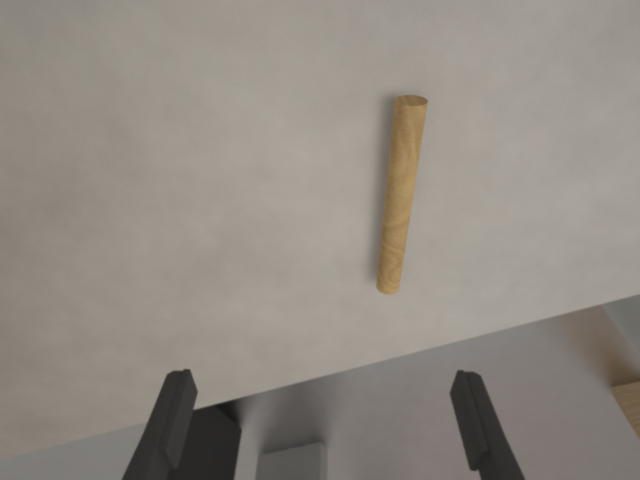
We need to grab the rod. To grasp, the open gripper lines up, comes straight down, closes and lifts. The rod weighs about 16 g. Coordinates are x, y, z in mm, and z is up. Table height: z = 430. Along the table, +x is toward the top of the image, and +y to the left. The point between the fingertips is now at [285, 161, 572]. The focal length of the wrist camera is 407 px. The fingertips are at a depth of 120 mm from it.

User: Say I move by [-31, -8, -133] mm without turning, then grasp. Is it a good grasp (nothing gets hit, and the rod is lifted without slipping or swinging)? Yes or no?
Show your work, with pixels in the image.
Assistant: Open fingertips: [273, 212] and [400, 212]
Their height above the table: 10 mm
Way in: a finger hits the rod at [401, 225].
Answer: No

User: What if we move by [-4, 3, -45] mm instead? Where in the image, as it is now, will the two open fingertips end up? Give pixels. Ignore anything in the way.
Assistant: [218, 283] and [415, 284]

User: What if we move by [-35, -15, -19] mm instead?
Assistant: [263, 389] and [461, 389]

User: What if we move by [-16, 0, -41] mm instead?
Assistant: [227, 311] and [419, 311]
